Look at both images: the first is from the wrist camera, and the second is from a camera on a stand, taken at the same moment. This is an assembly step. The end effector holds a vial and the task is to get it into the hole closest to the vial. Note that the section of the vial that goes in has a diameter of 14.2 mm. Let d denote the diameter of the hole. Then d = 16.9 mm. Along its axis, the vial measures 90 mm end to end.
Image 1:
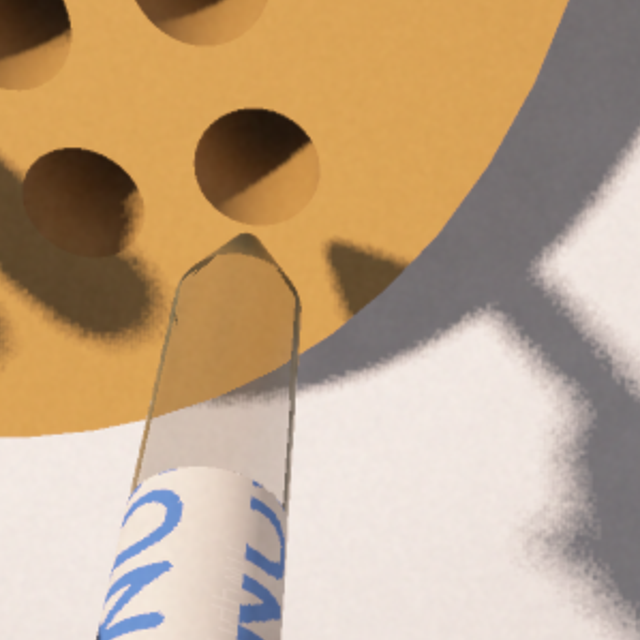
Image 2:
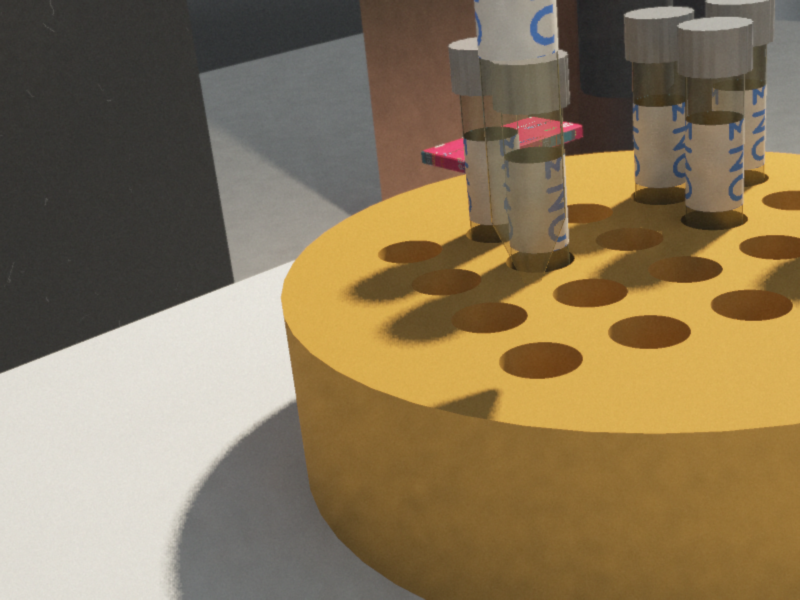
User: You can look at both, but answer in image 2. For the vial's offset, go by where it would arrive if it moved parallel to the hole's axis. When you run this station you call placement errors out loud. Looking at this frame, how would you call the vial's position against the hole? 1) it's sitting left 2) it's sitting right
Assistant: 1
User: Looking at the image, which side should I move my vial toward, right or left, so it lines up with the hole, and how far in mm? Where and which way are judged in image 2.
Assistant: Right, 0.7 mm
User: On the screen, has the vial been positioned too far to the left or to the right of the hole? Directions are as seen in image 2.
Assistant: It has been positioned too far to the left.
